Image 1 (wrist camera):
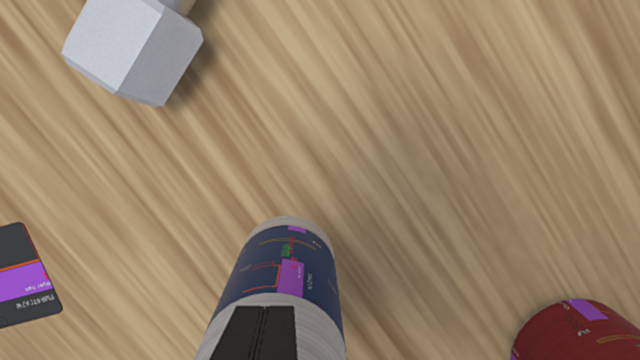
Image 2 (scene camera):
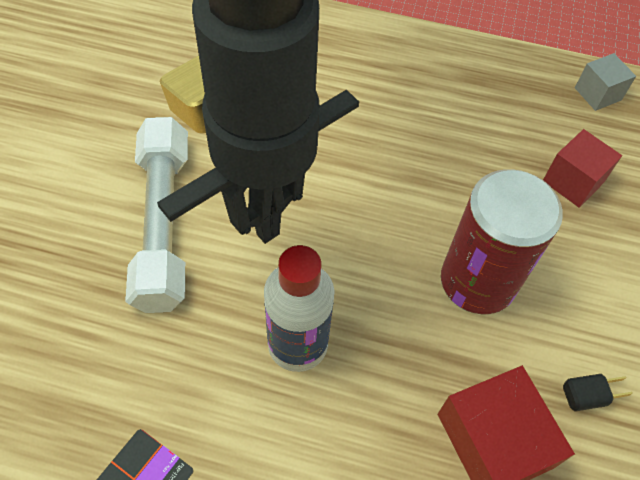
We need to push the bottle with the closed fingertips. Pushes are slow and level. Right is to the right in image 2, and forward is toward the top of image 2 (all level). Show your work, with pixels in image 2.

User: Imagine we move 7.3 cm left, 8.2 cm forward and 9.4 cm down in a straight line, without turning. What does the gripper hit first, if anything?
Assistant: Path of the gripper's tip: (268, 234) to (189, 207)
Height above the table: 11.9 cm to 2.6 cm
Nothing is in the way.
Answer: Nothing
